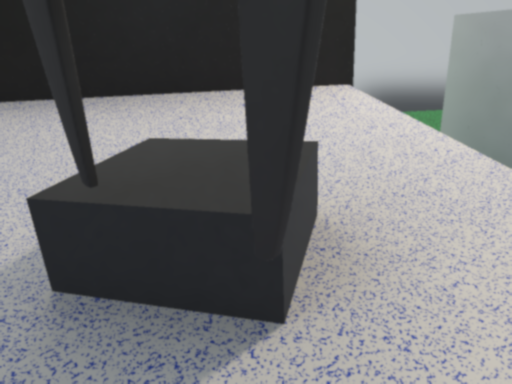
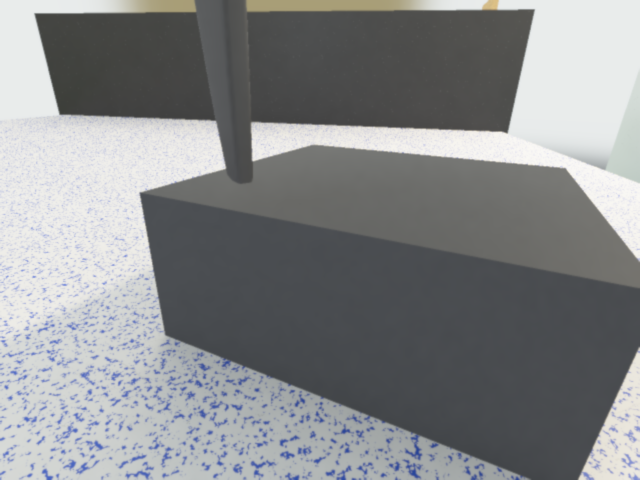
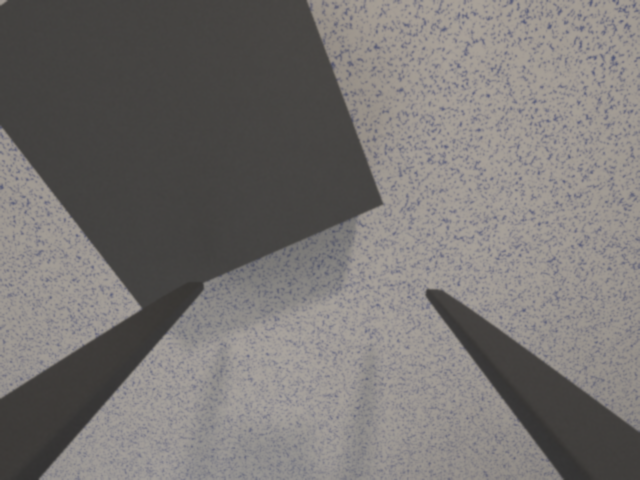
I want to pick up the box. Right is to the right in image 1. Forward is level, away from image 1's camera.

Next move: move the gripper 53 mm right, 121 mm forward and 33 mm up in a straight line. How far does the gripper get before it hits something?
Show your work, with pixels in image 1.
Path of the gripper's tip: [159, 213] to [279, 82]
Height above the table: 62 mm to 95 mm
Nothing is in the way.
Answer: All the way
